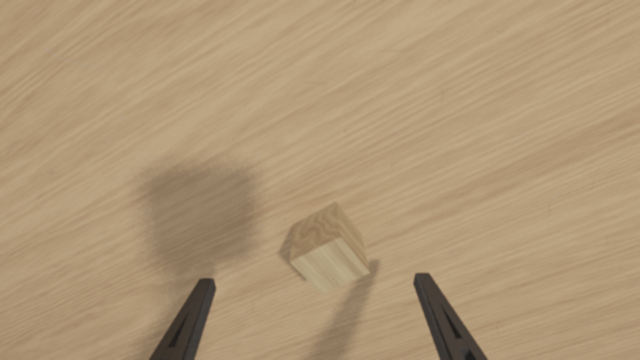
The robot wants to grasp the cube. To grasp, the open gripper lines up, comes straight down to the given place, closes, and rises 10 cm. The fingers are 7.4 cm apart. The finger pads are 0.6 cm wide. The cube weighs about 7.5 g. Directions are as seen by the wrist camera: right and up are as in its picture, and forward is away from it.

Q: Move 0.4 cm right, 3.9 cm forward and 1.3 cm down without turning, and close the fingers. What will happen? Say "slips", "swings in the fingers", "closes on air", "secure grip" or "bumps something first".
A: closes on air
